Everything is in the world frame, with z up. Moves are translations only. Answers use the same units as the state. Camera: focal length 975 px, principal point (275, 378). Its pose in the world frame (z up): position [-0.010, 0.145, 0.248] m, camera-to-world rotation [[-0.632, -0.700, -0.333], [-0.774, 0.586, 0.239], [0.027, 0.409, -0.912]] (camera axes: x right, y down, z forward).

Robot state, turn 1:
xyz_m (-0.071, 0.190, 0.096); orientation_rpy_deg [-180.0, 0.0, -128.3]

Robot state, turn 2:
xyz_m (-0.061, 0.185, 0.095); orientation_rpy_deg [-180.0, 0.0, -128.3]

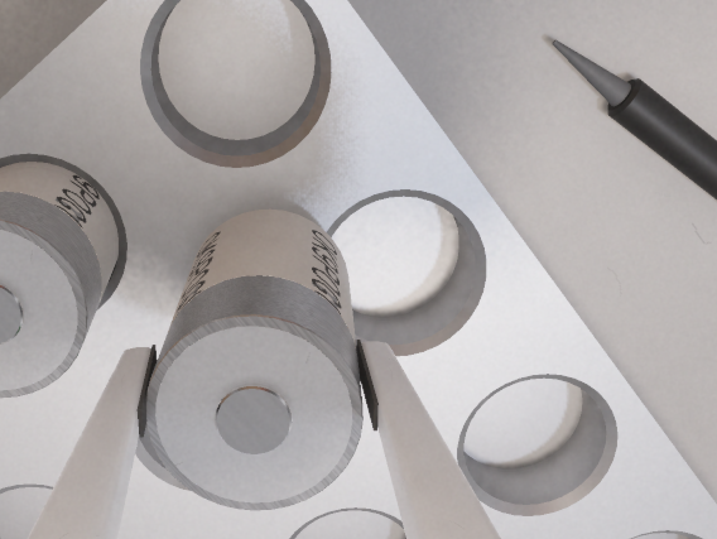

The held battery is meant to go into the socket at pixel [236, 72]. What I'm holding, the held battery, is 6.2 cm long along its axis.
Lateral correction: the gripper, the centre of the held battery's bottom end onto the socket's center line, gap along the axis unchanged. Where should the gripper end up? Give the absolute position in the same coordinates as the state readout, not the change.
(-0.024, 0.163, 0.095)
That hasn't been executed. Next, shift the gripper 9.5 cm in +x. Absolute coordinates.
(0.034, 0.185, 0.095)
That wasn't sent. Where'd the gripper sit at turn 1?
(-0.071, 0.190, 0.096)
